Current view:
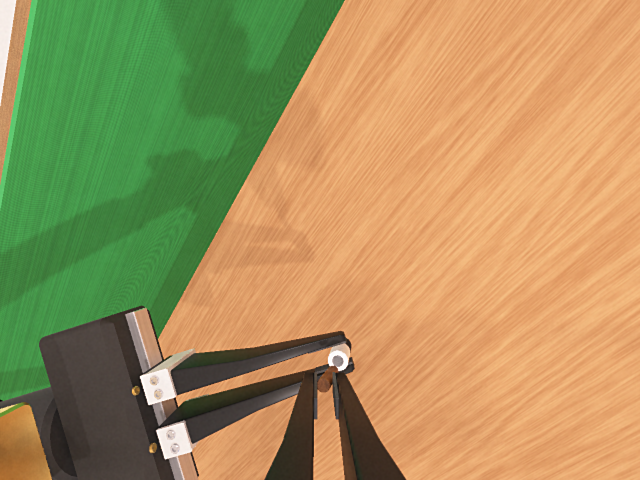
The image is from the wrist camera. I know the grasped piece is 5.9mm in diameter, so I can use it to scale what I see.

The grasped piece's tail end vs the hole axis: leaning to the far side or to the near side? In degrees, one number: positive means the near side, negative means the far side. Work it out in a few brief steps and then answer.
If it were straight, the grasped piece would be seen about 25° from end-on
It's seen about 11° from end-on
Its tail end leans 25 - 11 = 14° to the near side, so its tip points to the far side
So: +14

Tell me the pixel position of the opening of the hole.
[337, 361]

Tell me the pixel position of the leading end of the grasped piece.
[333, 371]

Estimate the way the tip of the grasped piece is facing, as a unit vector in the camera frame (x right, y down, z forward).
[0.15, 0.22, 0.96]

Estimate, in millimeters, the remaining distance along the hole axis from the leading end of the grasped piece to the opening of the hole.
12.3 mm

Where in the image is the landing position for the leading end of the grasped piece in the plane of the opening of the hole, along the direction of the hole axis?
[336, 361]

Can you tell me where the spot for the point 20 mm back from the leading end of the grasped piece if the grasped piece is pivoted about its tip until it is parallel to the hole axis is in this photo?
[327, 389]
